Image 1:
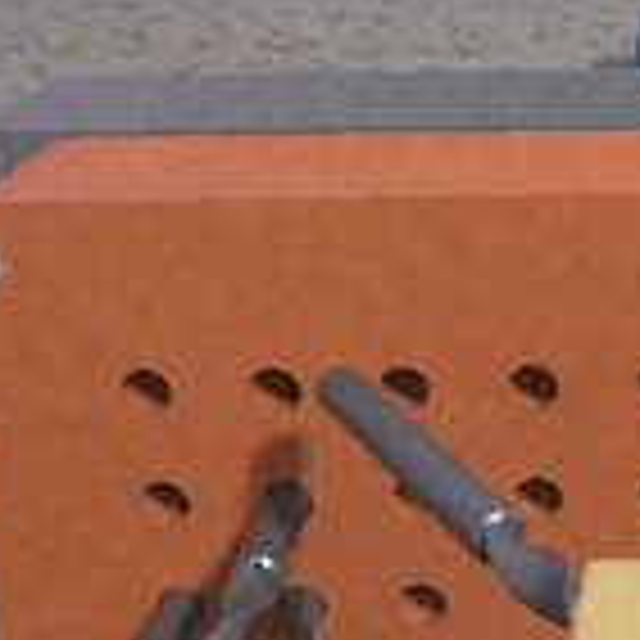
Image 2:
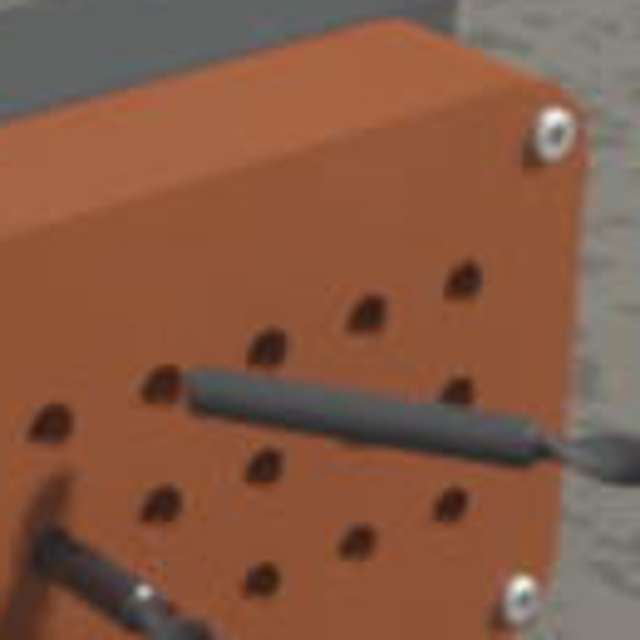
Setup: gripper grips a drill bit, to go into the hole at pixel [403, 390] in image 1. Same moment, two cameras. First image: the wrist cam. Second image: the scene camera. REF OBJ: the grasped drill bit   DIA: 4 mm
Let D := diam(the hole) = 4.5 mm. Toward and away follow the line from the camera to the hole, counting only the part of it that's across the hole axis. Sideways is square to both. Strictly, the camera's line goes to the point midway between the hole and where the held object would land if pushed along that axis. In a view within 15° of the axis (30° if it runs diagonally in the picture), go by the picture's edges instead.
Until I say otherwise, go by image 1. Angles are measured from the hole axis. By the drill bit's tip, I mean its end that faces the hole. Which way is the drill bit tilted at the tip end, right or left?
Left
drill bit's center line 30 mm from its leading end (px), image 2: (571, 452)
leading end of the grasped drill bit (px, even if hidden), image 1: (338, 386)
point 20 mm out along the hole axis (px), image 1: (363, 511)
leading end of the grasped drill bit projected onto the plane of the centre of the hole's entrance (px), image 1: (356, 343)
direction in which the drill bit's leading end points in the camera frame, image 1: [-0.55, -0.33, 0.77]
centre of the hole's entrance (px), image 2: (161, 390)
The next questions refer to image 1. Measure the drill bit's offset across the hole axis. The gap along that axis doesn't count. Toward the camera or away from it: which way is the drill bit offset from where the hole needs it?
Toward
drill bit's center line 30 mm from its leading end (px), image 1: (522, 559)
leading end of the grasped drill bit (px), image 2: (191, 390)
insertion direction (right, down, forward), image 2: [-0.64, -0.37, 0.67]
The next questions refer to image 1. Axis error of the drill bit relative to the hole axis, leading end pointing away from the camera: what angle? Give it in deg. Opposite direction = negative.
14
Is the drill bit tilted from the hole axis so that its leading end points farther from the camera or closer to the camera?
farther
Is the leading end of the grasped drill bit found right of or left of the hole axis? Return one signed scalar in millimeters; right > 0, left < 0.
-5.1
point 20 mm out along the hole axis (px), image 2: (324, 484)
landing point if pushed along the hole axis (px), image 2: (126, 352)
